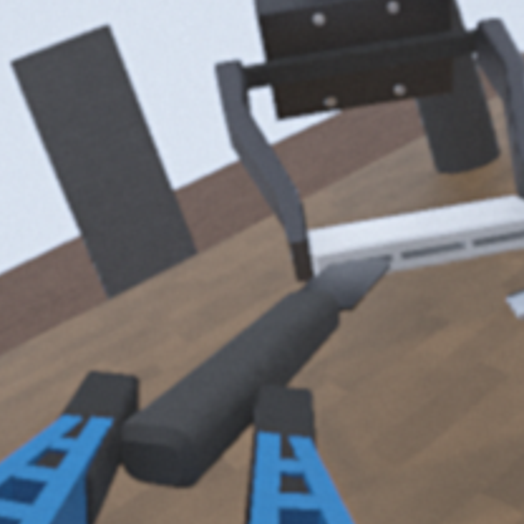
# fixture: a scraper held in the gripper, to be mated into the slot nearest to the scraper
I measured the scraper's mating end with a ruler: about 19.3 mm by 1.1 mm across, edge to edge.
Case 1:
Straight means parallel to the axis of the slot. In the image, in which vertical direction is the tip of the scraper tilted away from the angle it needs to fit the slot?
Up
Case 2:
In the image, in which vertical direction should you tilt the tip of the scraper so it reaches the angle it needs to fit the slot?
Down
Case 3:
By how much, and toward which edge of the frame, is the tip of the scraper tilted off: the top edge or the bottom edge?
3° toward the top edge
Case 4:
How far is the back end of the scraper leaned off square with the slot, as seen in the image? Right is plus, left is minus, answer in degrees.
-20°
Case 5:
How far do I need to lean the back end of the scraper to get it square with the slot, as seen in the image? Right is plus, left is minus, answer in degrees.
20°
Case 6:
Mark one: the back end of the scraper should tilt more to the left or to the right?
right
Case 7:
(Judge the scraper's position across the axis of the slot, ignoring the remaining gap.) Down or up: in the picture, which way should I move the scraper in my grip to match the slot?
down
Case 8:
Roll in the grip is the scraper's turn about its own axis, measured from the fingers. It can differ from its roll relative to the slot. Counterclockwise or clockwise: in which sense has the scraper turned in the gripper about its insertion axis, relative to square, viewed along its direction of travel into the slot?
Counterclockwise
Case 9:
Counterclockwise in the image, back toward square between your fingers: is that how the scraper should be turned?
No
